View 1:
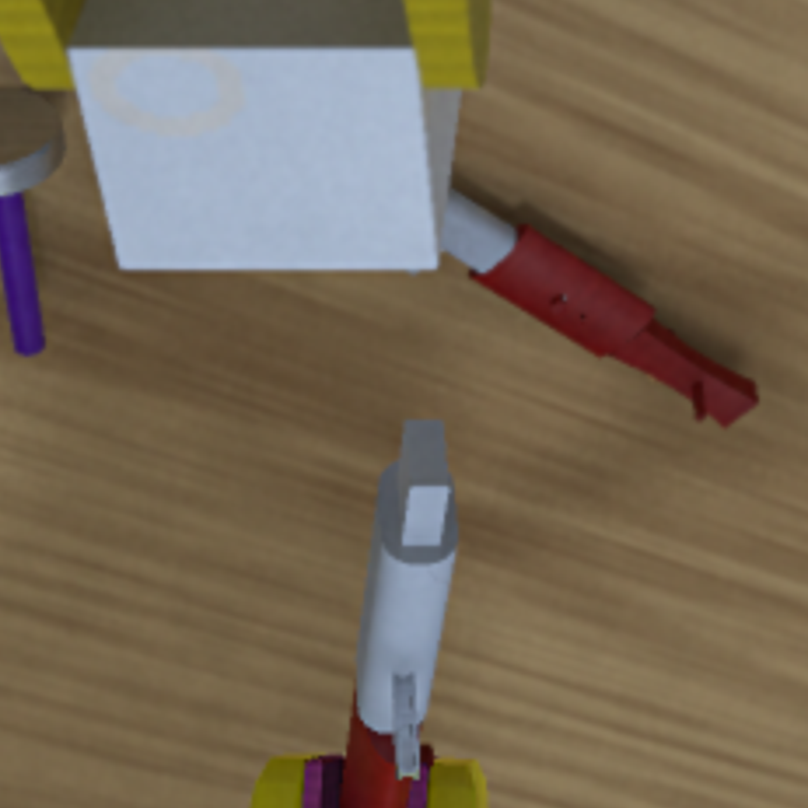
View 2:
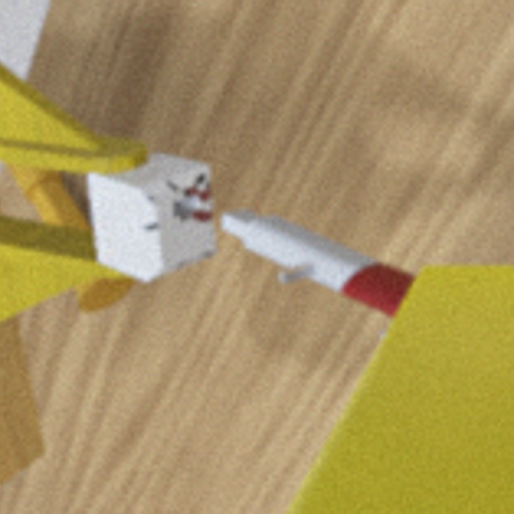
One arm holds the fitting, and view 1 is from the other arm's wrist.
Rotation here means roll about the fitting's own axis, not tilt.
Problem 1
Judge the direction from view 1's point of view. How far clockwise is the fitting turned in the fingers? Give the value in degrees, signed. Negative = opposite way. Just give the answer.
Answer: -9
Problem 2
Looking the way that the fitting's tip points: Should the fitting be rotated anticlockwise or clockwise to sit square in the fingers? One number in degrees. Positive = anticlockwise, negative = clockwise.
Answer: 9
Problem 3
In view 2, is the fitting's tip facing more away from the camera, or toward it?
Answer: away
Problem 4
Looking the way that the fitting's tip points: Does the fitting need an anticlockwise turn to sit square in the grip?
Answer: yes
